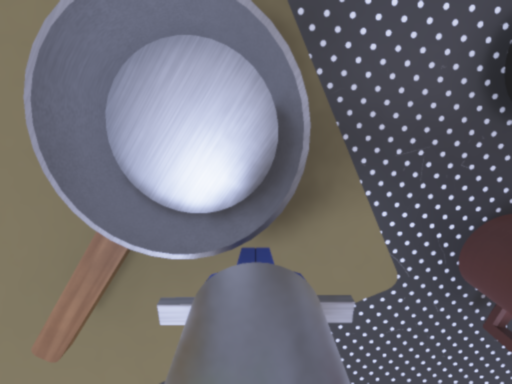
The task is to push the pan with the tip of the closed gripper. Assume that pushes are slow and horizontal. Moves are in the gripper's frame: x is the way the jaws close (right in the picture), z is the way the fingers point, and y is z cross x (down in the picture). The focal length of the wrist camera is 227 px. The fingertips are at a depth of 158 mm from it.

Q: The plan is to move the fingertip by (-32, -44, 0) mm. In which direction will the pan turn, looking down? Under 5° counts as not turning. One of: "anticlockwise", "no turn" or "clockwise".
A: no turn
